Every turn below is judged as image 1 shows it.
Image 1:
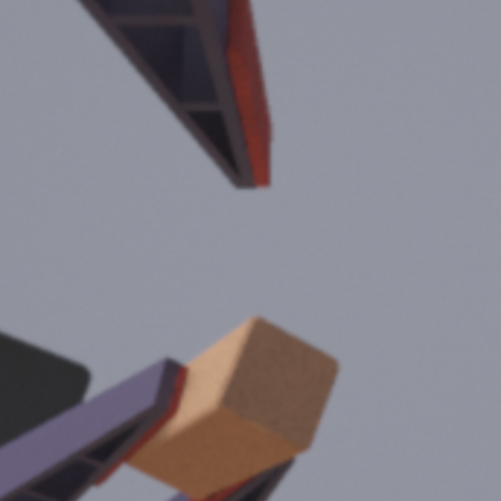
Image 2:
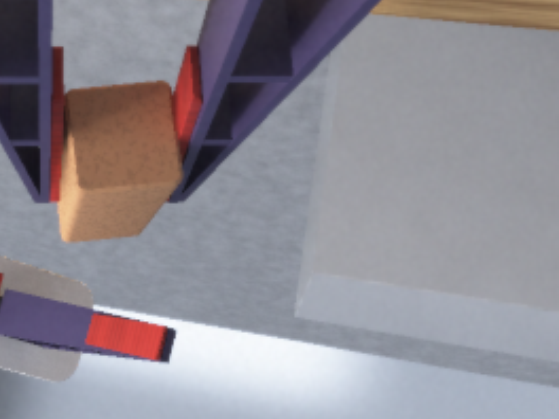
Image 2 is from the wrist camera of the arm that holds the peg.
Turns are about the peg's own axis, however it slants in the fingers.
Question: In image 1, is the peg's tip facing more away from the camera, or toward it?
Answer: toward

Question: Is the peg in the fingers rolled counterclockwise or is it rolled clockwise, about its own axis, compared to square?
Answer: clockwise

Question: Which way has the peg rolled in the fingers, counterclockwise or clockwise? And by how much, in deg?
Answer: clockwise, 6 degrees
